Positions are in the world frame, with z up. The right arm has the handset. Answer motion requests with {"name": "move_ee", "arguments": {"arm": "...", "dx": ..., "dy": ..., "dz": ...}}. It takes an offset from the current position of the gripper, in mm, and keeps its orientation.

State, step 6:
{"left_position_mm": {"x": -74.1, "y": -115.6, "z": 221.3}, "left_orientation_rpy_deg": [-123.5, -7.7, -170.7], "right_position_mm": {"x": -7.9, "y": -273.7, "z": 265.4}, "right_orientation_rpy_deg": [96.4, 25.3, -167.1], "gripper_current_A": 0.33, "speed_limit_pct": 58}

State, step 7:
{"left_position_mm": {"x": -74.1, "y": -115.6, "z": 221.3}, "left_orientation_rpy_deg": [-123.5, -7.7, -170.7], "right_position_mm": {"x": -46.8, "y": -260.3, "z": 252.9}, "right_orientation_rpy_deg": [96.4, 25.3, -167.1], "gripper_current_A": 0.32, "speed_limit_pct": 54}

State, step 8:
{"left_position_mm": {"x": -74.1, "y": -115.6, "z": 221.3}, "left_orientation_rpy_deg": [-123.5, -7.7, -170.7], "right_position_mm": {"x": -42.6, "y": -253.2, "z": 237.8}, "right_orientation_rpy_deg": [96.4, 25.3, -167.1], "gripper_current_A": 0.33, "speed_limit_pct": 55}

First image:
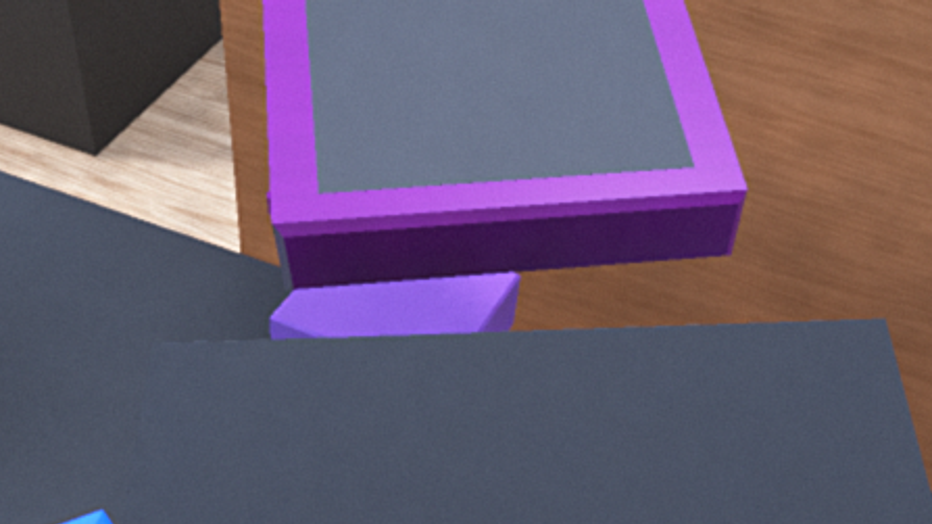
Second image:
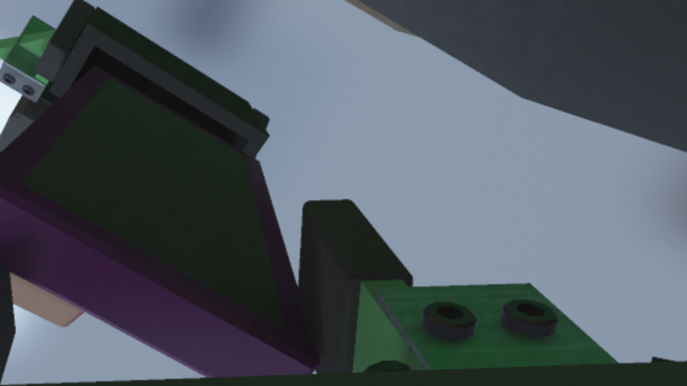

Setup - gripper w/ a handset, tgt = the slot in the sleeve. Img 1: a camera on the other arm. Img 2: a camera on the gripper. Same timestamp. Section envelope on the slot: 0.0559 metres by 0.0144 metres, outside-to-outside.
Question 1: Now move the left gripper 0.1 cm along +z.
{"name": "move_ee", "arguments": {"arm": "left", "dx": 0.0, "dy": 0.0, "dz": 1.0}}
